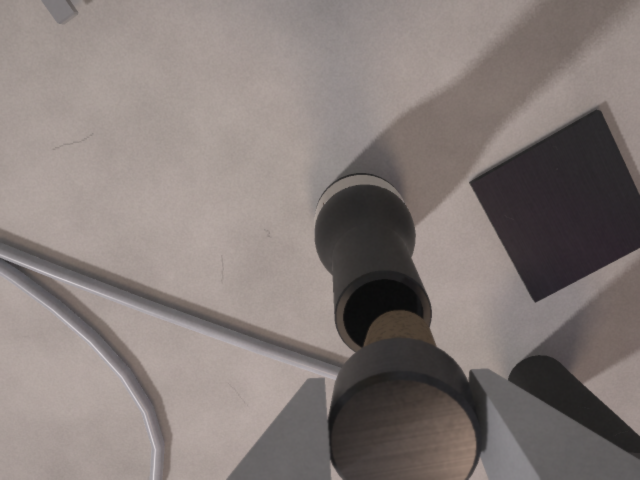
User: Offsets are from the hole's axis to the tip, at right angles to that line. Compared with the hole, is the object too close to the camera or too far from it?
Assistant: Too far

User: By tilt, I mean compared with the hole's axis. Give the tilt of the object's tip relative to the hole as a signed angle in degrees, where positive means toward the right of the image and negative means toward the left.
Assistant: +6°

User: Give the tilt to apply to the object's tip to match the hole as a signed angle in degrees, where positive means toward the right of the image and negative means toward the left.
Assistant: -6°

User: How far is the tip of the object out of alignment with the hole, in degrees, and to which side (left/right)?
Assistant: 6 degrees, right

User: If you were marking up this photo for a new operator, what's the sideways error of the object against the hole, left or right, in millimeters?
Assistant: Right, 2.1 mm

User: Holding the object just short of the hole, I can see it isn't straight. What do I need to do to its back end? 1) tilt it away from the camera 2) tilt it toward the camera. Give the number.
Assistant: 1

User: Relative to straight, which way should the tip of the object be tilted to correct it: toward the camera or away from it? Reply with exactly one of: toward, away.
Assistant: toward
